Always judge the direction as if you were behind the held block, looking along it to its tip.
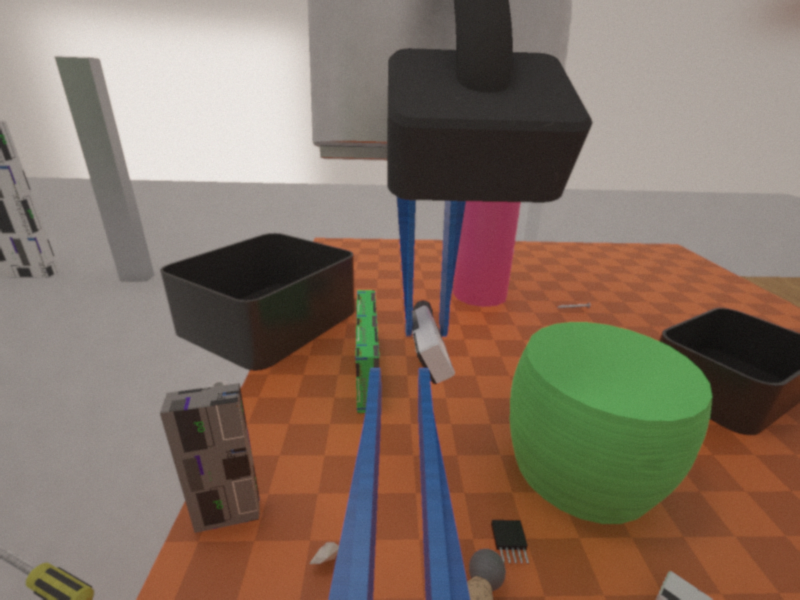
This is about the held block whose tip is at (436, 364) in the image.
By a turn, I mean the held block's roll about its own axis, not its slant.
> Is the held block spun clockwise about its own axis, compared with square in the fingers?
yes
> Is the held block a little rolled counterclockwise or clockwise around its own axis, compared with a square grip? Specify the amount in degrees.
clockwise, 29°
